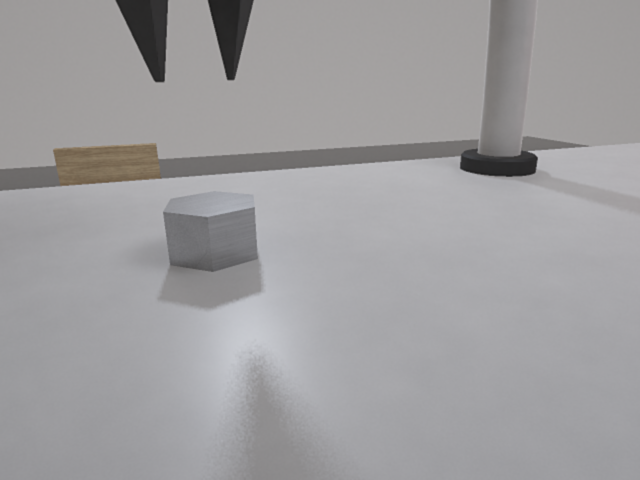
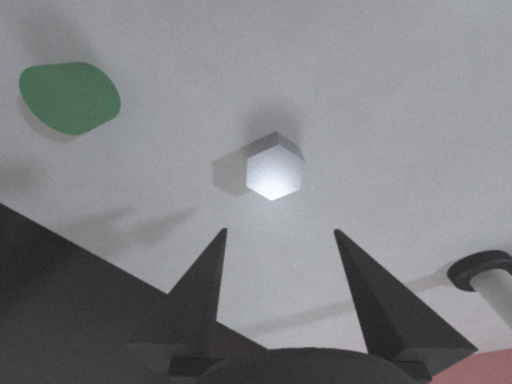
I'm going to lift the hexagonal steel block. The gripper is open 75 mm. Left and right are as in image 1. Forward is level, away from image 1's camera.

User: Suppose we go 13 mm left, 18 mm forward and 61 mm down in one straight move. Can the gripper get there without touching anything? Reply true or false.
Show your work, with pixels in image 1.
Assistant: Path of the gripper's tip: [200, 81] to [197, 175]
Height above the table: 110 mm to 50 mm
Nothing is in the way.
Answer: true
